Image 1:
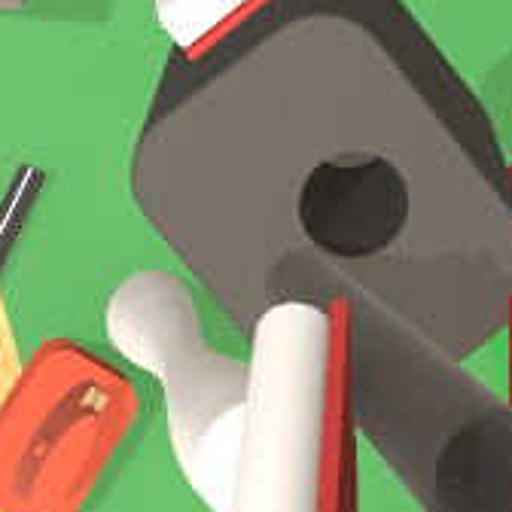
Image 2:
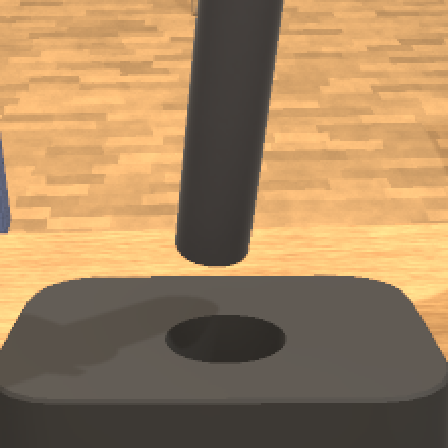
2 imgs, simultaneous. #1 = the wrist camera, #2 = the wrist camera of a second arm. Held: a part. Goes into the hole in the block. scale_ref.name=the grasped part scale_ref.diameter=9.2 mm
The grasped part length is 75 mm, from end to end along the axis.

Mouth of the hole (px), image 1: [354, 204]
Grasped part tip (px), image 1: [300, 289]
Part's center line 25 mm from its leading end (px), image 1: [342, 331]
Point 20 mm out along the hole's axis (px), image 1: [359, 277]
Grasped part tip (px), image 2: [212, 244]
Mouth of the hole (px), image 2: [225, 337]
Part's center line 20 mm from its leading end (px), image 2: [229, 98]
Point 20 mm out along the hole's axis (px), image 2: [224, 165]
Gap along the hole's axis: 8 mm
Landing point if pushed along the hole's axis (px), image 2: [212, 307]
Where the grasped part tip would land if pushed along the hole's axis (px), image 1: [301, 259]
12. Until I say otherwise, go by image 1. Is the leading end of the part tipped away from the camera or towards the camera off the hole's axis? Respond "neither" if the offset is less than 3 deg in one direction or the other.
Away
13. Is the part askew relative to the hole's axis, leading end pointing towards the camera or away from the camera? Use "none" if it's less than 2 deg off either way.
Away
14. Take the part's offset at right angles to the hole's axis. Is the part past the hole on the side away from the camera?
Yes
